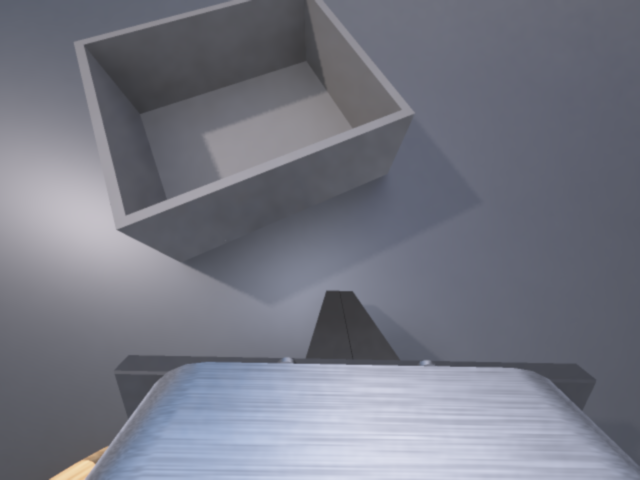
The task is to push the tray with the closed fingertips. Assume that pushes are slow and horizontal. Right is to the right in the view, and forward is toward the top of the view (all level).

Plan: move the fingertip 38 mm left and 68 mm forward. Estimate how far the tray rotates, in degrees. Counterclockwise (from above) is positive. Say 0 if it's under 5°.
0

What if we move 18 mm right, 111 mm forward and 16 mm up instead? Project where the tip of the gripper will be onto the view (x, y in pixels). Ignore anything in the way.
(368, 92)
